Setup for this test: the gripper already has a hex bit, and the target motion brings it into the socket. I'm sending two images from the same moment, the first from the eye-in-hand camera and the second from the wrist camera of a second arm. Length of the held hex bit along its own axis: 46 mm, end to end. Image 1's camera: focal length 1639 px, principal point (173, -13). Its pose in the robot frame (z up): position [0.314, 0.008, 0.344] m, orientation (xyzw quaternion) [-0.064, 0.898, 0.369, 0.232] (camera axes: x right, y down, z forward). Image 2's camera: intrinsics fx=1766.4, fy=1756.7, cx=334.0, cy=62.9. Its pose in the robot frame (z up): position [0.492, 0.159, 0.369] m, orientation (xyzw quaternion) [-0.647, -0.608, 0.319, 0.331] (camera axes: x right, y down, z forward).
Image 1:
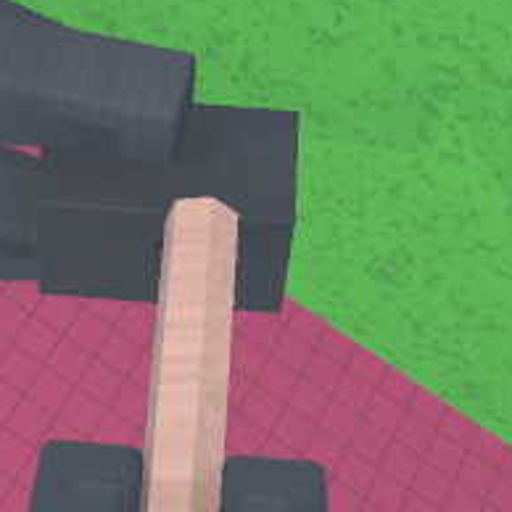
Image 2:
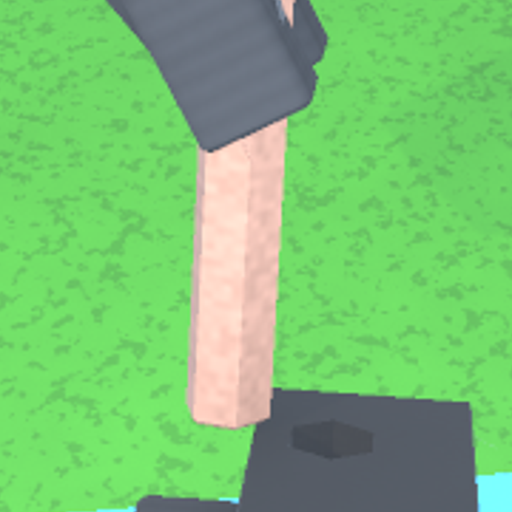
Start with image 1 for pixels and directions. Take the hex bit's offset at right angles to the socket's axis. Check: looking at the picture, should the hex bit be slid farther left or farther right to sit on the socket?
Farther left
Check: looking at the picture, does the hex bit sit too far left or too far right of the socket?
Too far right
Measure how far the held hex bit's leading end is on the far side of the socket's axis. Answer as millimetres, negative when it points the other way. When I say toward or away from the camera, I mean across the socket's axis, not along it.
-10
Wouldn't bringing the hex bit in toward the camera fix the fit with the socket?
No
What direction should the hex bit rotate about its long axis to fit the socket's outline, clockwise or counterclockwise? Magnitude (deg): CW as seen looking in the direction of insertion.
16° clockwise
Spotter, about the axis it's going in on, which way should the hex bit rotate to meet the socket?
Clockwise
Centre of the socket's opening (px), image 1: (190, 249)
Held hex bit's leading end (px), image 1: (202, 213)
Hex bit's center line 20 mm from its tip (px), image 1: (189, 373)
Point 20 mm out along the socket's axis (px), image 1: (177, 405)
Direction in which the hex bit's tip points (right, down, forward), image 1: [0.08, -0.76, 0.65]
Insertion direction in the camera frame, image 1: [0.08, -0.76, 0.65]
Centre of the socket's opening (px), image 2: (331, 439)
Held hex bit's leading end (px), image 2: (227, 414)
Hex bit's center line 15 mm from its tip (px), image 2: (235, 266)
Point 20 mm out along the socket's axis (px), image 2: (345, 239)
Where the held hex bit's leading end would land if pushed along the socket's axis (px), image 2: (226, 426)
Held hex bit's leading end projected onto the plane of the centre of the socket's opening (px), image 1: (202, 203)
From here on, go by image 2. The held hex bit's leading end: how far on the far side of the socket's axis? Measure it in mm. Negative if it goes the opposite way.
2
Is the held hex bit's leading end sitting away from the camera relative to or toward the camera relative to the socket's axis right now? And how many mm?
2 mm away
